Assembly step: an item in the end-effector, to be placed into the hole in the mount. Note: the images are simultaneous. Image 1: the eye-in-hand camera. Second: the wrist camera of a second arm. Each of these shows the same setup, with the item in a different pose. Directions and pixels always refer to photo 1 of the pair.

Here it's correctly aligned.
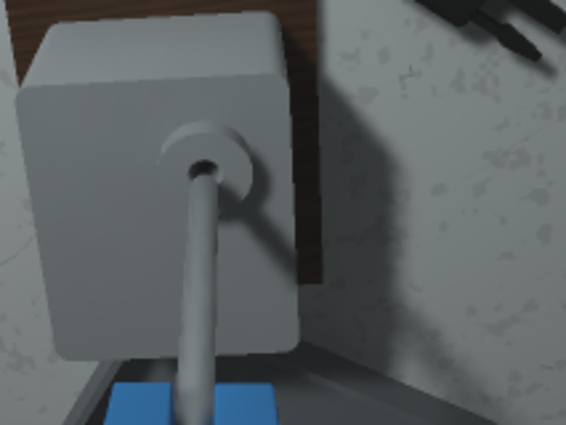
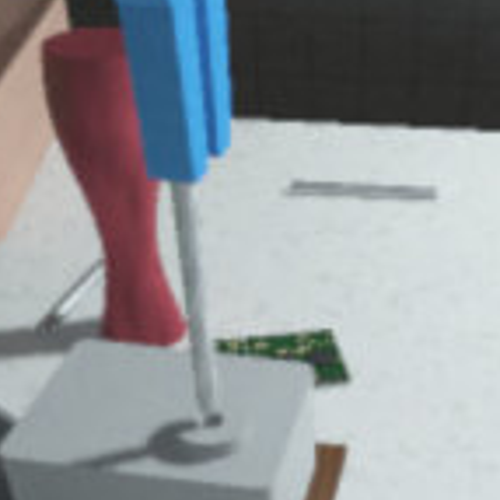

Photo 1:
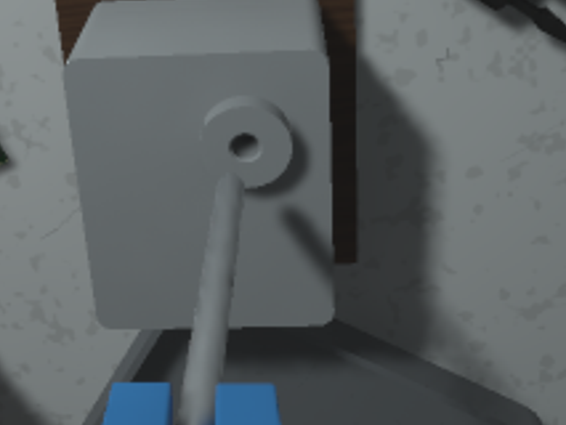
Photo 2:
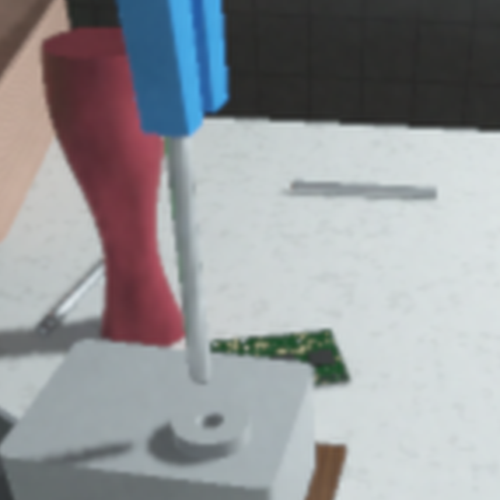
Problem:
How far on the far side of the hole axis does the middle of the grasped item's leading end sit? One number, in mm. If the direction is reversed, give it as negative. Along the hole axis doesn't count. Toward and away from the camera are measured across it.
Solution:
3

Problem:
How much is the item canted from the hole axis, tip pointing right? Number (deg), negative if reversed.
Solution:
2.5

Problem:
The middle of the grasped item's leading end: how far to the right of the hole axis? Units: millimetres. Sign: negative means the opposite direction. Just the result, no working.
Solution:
-3

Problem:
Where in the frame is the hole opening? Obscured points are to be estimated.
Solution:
(245, 147)

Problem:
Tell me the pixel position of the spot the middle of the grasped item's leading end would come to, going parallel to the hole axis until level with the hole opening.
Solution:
(233, 157)

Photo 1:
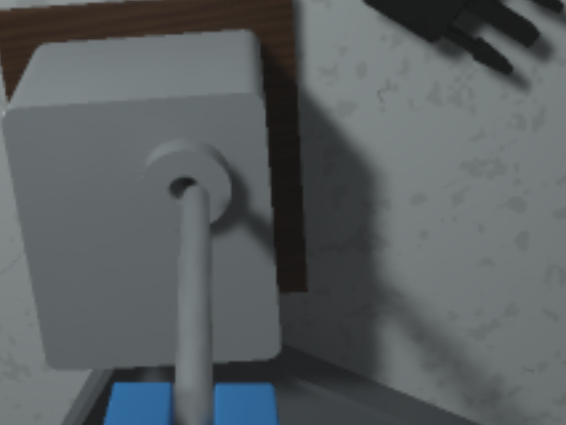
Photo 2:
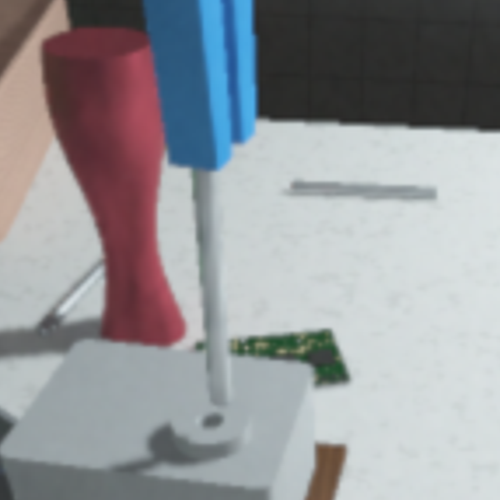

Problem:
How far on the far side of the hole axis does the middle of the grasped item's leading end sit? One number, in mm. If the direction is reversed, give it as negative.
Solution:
-5

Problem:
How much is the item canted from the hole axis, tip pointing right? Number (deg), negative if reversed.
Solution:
-1.3

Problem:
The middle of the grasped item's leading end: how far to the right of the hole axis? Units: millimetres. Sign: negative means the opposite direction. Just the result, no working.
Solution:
2

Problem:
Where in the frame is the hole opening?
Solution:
(185, 190)

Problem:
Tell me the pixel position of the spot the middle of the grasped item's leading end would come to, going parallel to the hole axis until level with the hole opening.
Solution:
(197, 172)
